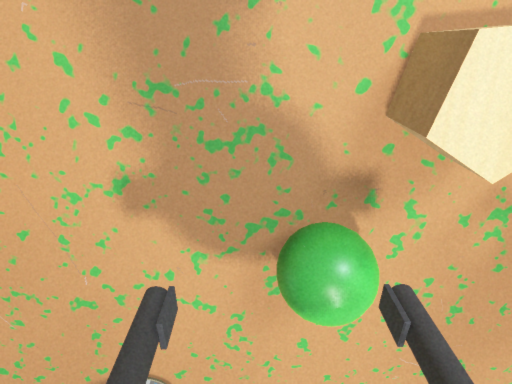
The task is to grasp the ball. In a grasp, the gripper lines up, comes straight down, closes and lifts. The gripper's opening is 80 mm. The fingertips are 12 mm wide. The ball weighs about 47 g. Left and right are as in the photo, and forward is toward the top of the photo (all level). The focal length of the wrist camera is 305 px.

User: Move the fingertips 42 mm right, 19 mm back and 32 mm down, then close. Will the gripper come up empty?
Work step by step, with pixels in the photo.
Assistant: Open fingertips: [275, 276] and [430, 275]
Their height above the table: 32 mm
Way in: clear.
The fingers overlap it by 21 mm from their tips.
Width at the pads: 51 mm
Once gripped, the pads press on it about 10° from head-on.
Weight: about 47 g
Center of mass: [326, 272], 2 mm horizontally from the middle of where it's gripped
The pads can hold that.
Answer: No.

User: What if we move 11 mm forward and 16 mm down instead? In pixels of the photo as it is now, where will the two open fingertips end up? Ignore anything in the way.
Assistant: [181, 248] and [371, 247]

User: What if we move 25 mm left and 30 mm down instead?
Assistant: [138, 250] and [305, 249]

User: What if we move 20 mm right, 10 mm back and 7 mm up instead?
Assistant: [227, 330] and [433, 328]

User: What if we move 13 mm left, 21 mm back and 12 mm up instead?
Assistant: [140, 362] and [348, 360]

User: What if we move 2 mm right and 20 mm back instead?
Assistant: [187, 332] and [377, 330]
